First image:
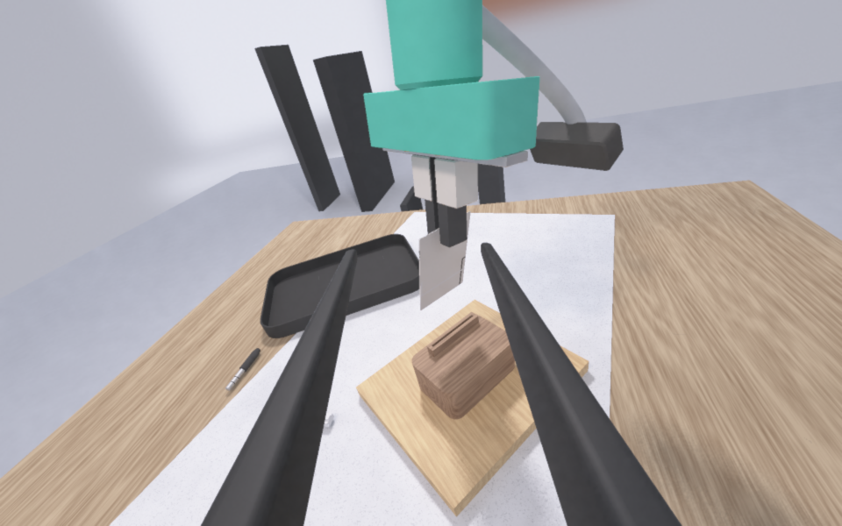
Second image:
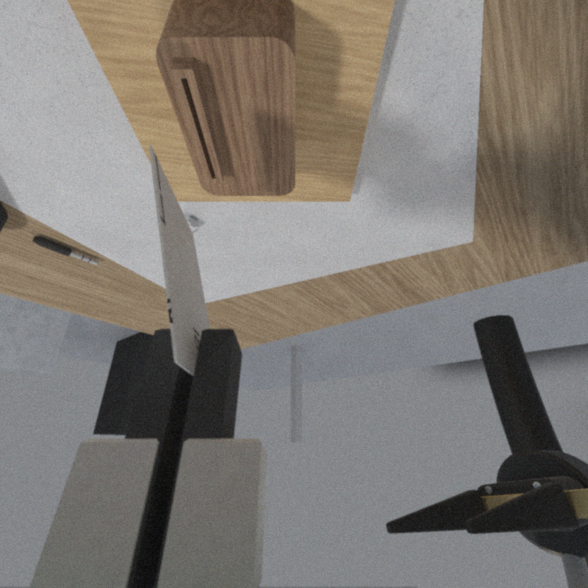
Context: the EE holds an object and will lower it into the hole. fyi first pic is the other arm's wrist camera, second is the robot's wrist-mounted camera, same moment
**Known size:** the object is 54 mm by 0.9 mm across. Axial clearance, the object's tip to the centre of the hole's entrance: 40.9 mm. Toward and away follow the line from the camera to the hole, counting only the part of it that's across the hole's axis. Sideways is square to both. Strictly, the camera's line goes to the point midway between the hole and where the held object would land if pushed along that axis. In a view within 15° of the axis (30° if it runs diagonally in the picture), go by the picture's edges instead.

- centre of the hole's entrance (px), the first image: [453, 330]
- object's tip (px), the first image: [442, 296]
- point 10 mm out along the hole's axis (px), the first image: [451, 323]
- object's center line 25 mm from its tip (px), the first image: [443, 278]
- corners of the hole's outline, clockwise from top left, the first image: [431, 345], [471, 314], [473, 316], [433, 346]
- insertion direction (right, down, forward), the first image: [0.20, 0.83, 0.53]
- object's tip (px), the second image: [174, 197]
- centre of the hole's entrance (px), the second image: [201, 136]
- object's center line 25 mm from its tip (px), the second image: [181, 240]
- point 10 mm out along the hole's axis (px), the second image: [198, 150]
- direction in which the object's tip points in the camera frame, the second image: [-0.28, -0.86, 0.43]
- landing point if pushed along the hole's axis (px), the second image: [188, 136]
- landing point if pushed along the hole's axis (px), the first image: [448, 327]
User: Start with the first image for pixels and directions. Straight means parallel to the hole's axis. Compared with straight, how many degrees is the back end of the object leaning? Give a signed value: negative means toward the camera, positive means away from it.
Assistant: -13°
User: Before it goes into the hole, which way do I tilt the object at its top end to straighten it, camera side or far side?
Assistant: Far side
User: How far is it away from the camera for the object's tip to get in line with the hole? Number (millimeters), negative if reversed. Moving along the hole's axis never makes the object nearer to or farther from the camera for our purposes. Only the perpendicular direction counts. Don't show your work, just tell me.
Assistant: -5.5
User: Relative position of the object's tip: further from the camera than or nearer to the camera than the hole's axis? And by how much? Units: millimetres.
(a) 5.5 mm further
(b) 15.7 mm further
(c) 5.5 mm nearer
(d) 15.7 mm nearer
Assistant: a
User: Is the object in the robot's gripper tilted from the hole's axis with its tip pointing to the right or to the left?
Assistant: left
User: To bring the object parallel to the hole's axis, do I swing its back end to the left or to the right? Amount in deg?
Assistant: 10° left
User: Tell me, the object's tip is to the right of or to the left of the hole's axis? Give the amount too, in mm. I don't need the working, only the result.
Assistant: 3.6 mm left
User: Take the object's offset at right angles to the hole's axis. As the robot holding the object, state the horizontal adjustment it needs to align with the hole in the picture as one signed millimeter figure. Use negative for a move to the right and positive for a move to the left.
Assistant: -3.6 mm
